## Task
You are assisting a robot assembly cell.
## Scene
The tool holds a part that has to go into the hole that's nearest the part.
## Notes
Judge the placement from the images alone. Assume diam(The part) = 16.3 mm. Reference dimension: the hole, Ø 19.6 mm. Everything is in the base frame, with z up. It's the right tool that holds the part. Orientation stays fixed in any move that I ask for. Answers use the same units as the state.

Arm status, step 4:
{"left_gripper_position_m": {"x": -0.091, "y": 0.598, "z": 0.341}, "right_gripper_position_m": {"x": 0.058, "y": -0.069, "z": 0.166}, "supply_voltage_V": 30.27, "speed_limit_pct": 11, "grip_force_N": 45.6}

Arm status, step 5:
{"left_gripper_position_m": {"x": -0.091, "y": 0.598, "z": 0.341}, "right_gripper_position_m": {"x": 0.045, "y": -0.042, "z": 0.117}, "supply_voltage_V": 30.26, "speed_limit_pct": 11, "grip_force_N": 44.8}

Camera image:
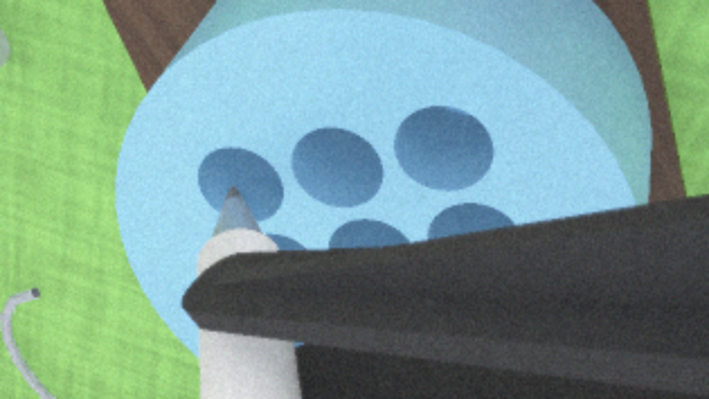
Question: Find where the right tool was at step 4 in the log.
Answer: {"x": 0.058, "y": -0.069, "z": 0.166}
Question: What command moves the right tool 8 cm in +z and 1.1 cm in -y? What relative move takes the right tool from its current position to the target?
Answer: {"x": 0.000, "y": -0.011, "z": 0.080}
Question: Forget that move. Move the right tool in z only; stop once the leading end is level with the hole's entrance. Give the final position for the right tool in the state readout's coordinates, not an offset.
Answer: {"x": 0.045, "y": -0.042, "z": 0.111}
